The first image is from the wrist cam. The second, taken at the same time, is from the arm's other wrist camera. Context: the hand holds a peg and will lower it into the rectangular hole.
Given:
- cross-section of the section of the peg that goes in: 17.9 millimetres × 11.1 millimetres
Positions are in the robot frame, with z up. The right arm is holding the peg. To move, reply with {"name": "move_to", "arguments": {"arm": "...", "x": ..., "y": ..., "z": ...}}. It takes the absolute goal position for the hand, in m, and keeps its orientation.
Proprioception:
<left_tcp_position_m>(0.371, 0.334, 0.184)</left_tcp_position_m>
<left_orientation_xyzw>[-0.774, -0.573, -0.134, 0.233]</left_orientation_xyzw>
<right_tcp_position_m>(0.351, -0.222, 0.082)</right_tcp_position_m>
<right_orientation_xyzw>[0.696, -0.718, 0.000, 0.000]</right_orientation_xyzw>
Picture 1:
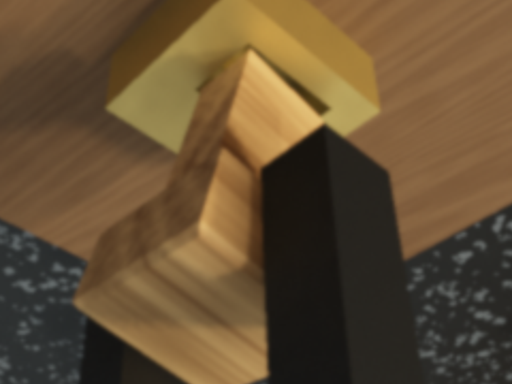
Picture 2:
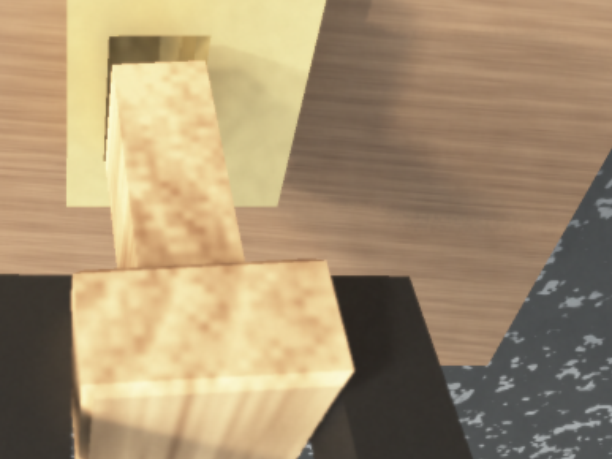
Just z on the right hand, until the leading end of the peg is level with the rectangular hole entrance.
{"name": "move_to", "arguments": {"arm": "right", "x": 0.351, "y": -0.222, "z": 0.080}}
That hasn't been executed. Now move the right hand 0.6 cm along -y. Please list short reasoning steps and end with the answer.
Now at (0.351, -0.222, 0.082)
Move by (0.000, -0.006, 0.000)
x: 0.351 + 0.000 = 0.351
y: -0.222 - 0.006 = -0.228
z: 0.082 + 0.000 = 0.082
Answer: {"name": "move_to", "arguments": {"arm": "right", "x": 0.351, "y": -0.228, "z": 0.082}}
